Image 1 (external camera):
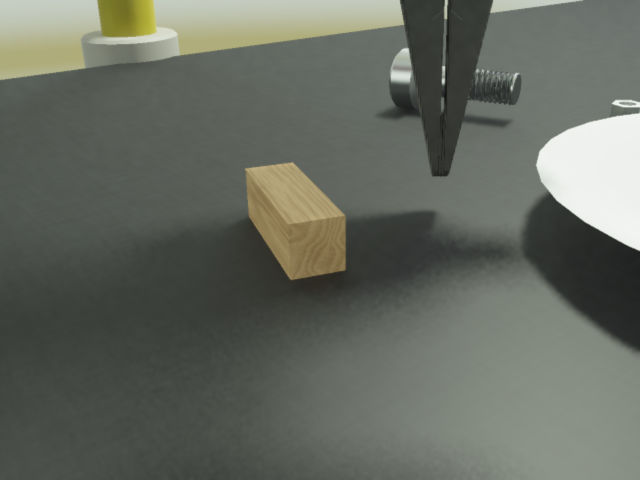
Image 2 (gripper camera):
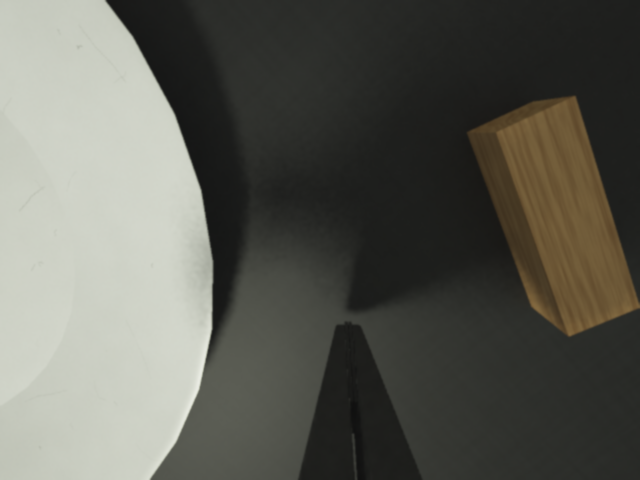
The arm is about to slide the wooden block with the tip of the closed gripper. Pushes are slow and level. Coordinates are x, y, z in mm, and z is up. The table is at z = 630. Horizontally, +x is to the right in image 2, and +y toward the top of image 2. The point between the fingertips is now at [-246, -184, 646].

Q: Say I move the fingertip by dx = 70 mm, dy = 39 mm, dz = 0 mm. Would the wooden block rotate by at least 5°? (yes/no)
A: yes
